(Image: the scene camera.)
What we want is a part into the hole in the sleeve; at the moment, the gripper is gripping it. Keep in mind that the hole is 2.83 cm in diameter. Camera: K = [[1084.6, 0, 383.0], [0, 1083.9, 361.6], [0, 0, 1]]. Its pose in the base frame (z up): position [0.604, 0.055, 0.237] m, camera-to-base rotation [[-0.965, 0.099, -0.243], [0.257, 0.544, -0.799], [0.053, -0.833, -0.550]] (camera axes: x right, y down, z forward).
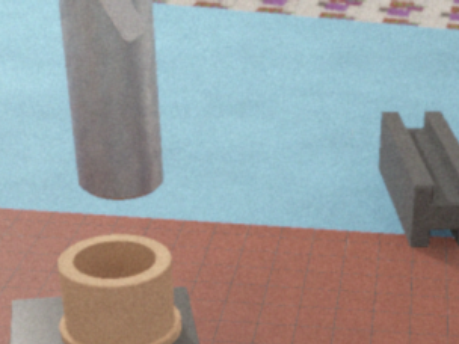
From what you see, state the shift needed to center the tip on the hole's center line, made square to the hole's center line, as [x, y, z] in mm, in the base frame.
[4.5, 1.8, 0.0]
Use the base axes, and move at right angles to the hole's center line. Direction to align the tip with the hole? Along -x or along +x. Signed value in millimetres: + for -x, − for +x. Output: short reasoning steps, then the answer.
Move right ≈ -4.4 mm, along [-1.00, 0.02, 0.00]
Move farther from the camera ≈ -1.8 mm, along [-0.02, -1.00, 0.00]
x: -4.4 × -1.0 + -1.8 × -0.02 = 4.4 mm
Final answer: -4.4
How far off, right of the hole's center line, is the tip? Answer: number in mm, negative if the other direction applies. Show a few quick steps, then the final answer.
Tip at (121, 185), hole at (115, 259)
Gap along the axis ≈ 26.8 mm
Pushed straight in, it lands at (127, 255)
Its miss has a component of 13.1 px right
Scale that way ≈ 2.95 px/mm
Offset = 13.1 / 2.95 = 4.4 mm
Final answer: 4.4
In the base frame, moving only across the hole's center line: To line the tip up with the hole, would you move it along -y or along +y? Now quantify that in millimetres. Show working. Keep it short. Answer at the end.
Move right ≈ -4.4 mm, along [-1.00, 0.02, 0.00]
Move farther from the camera ≈ -1.8 mm, along [-0.02, -1.00, 0.00]
y: -4.4 × 0.02 + -1.8 × -1.0 = 1.7 mm
Final answer: 1.7 mm +y
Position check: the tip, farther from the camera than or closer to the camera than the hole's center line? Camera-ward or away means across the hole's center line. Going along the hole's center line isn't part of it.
Farther
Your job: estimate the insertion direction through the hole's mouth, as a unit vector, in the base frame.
[0.00, 0.00, -1.00]
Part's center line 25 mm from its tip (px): (115, 113)
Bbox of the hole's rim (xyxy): [73, 240, 156, 279]
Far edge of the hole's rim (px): (113, 240)
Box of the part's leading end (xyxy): [84, 170, 158, 200]
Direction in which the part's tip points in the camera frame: [-0.05, 0.83, 0.55]
